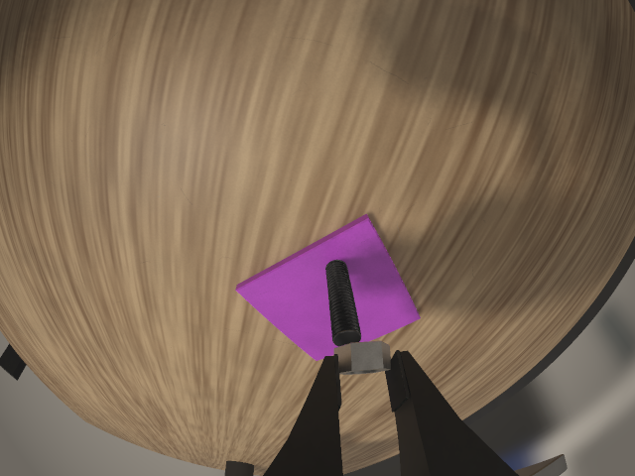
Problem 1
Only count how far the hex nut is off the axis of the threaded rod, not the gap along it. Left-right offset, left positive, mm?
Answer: -4.4 mm
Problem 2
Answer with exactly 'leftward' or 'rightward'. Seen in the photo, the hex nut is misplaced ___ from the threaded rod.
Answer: rightward
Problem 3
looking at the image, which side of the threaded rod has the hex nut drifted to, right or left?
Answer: right
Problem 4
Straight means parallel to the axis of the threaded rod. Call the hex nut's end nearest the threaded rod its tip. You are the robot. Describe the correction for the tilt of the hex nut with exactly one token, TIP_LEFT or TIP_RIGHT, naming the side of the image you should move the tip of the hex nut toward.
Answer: TIP_LEFT
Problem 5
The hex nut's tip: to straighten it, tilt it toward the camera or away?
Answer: Away, by 24°.
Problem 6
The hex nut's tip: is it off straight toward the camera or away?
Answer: Toward, by 24°.
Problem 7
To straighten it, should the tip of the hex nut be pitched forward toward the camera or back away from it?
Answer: The tip should be pitched back away from the camera.
